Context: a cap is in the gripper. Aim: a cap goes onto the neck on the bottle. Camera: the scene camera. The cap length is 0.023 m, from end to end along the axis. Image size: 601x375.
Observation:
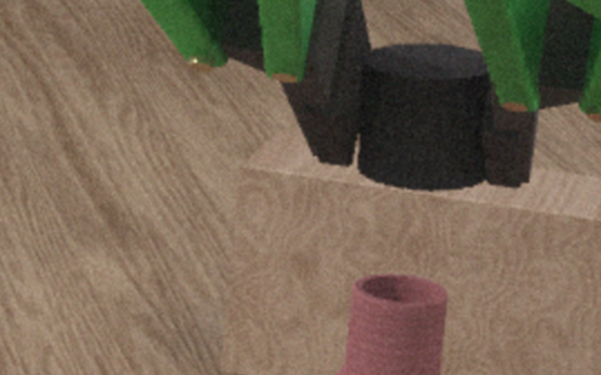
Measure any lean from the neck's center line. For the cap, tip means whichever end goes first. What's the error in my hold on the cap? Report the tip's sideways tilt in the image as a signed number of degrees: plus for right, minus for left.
3.0°

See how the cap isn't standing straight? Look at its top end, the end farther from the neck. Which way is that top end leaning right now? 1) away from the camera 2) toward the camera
2

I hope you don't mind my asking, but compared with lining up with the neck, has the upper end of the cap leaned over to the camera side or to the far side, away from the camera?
Camera side

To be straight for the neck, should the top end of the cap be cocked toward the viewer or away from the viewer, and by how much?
Away from the viewer, 2.2°

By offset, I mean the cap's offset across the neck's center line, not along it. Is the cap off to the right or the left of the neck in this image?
The right

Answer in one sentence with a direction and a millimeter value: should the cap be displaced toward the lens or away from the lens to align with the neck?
It should be displaced 5.3 mm away from the lens.

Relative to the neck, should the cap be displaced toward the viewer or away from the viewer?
Away from the viewer

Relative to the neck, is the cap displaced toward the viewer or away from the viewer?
Toward the viewer
